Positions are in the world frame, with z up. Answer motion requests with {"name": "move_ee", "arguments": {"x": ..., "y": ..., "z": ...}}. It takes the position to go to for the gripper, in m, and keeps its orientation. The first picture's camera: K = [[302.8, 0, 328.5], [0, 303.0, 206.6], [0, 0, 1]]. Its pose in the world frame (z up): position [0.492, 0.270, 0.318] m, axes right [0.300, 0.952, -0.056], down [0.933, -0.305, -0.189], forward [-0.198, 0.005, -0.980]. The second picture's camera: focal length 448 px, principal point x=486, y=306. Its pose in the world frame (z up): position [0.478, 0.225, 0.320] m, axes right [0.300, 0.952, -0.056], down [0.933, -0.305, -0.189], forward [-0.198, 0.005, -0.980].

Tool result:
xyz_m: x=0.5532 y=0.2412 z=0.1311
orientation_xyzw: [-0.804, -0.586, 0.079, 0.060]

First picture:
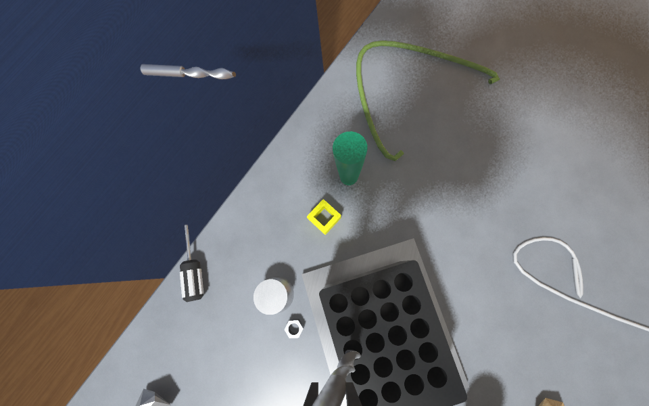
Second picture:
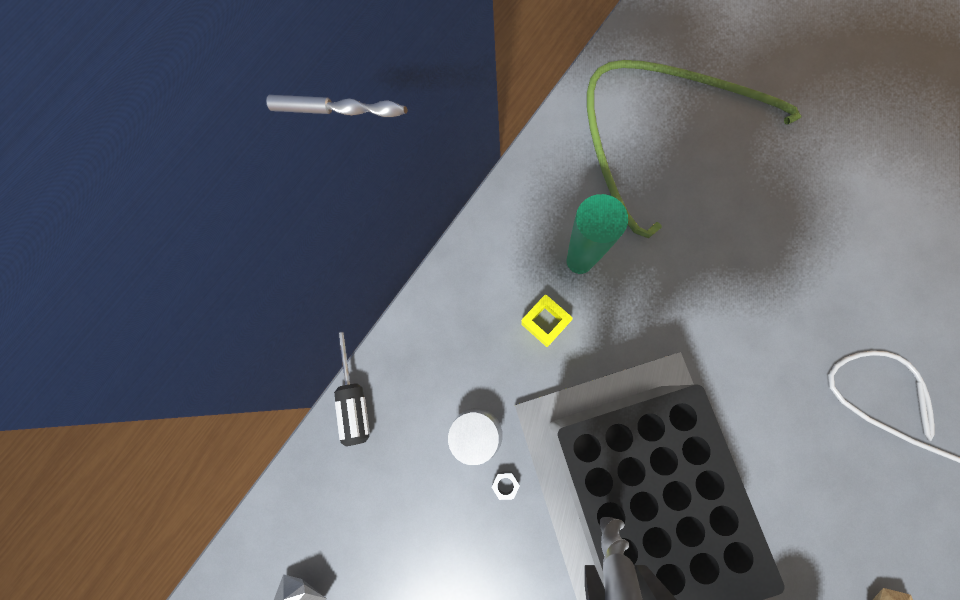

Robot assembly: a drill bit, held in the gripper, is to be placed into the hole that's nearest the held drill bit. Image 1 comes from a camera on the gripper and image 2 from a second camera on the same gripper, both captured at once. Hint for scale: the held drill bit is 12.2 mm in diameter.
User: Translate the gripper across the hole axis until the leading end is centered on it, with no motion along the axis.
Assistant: {"name": "move_ee", "arguments": {"x": 0.5507, "y": 0.2420, "z": 0.1311}}
